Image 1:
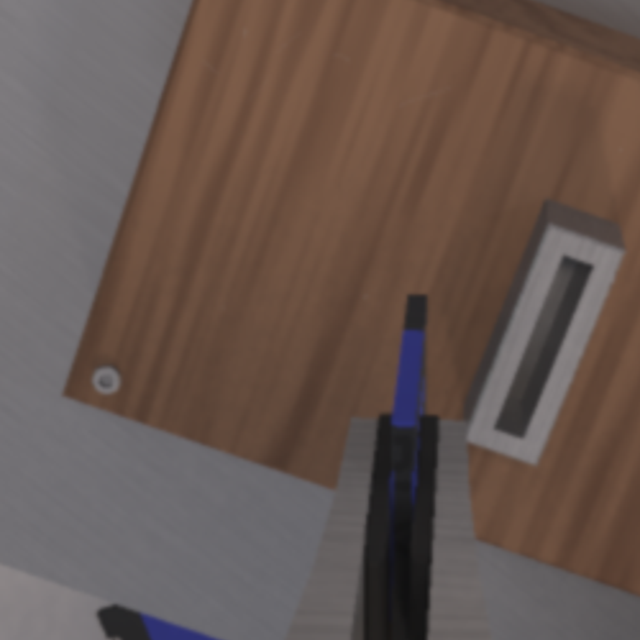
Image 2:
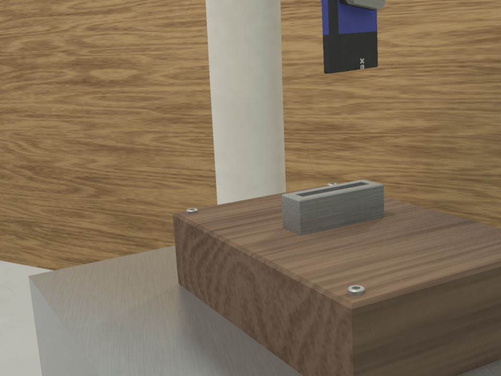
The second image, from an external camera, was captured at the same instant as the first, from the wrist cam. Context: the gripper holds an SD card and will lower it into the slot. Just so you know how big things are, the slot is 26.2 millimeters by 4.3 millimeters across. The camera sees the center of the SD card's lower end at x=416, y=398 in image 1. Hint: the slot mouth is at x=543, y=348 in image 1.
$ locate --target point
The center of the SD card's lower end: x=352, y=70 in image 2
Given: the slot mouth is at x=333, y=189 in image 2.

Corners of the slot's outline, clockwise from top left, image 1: x=563, y=254, x=594, y=265, x=523, y=439, x=493, y=429
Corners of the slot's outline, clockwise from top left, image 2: x=295, y=194, x=361, y=181, x=369, y=184, x=302, y=196
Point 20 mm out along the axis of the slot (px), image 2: x=331, y=127
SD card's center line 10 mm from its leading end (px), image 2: x=351, y=34
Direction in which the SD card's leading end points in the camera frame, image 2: [0.06, 0.97, 0.22]
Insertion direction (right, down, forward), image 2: [0.06, 0.97, 0.22]
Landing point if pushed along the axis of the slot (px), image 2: x=355, y=201
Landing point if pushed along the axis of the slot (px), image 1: x=427, y=275
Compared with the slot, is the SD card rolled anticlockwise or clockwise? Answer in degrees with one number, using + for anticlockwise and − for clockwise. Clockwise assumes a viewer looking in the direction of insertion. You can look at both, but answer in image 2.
19.1
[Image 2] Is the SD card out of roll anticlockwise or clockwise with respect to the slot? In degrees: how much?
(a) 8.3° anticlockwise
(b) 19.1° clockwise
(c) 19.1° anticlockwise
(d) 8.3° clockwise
c
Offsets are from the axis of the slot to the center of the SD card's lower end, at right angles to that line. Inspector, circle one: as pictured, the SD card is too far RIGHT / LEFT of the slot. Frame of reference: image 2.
Right
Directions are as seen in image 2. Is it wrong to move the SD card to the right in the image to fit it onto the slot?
Yes
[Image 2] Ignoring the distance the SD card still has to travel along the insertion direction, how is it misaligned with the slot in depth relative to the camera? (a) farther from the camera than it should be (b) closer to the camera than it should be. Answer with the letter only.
b
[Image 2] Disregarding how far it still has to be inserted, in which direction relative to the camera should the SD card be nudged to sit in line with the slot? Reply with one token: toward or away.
away
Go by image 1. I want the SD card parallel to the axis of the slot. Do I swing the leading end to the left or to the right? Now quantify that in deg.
0.0°
